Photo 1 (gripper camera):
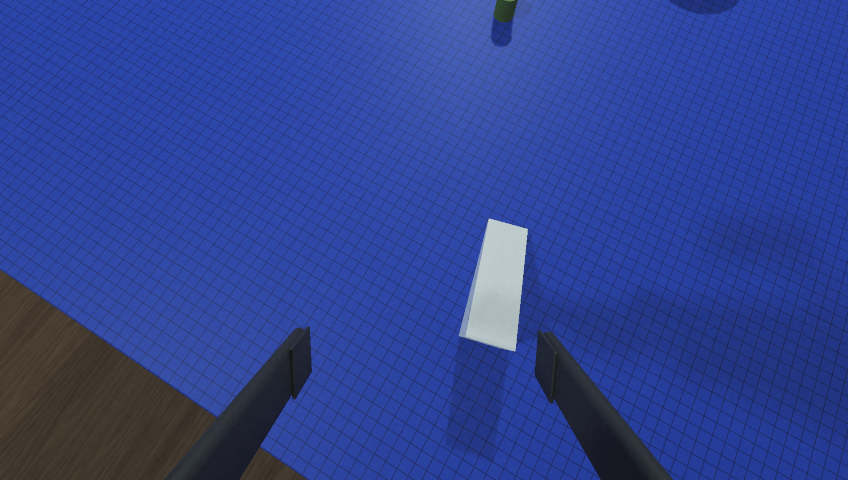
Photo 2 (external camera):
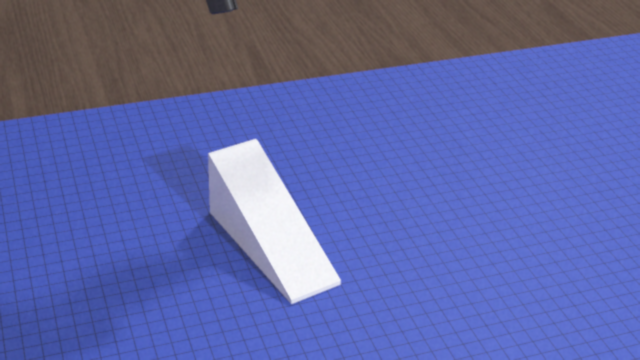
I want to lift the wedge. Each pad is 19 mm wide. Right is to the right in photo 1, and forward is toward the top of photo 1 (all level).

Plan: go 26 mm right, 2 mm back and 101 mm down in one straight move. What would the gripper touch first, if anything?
Nothing
